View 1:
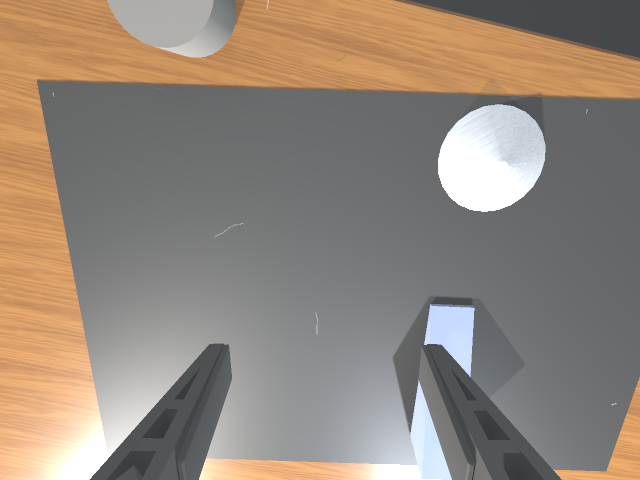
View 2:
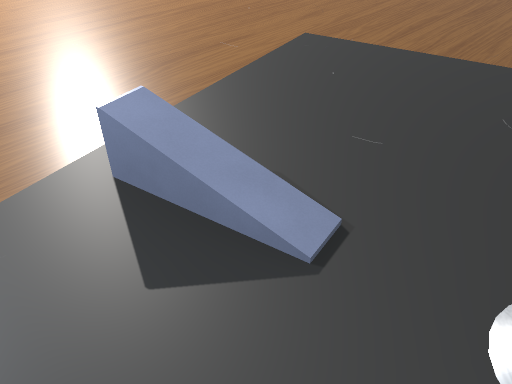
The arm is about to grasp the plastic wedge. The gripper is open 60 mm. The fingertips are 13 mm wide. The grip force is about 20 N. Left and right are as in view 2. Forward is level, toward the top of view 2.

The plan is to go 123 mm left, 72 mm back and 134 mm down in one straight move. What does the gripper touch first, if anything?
The plastic wedge
